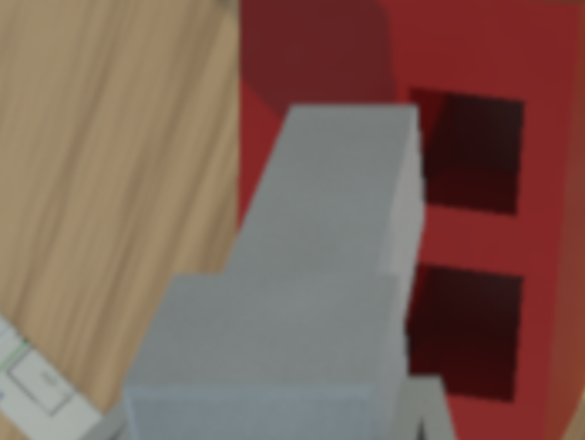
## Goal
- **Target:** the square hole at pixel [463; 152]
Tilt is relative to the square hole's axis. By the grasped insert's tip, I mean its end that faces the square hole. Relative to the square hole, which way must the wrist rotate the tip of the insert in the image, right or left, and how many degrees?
Right, 8 degrees
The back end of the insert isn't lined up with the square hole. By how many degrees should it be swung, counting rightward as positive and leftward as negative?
-8°
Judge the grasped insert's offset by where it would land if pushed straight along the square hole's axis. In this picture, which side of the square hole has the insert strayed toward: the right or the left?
It has strayed toward the left.
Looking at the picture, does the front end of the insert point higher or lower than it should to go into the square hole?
higher
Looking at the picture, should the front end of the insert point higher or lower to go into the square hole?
lower
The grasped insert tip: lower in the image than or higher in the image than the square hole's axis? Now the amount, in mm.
Higher, 2 mm
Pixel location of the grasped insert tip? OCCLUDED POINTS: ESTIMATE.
(359, 162)
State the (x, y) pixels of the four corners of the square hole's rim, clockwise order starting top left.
(408, 86), (525, 100), (517, 217), (403, 202)
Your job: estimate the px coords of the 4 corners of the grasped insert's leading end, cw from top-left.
(291, 105), (415, 106), (423, 217), (305, 217)
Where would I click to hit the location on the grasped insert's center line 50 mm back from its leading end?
(309, 331)
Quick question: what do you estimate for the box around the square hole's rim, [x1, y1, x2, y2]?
[403, 86, 525, 217]
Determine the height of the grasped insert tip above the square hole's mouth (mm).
19 mm
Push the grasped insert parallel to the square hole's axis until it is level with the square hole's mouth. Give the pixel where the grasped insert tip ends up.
(394, 140)
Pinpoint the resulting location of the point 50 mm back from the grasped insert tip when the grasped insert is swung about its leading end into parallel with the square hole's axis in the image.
(236, 241)
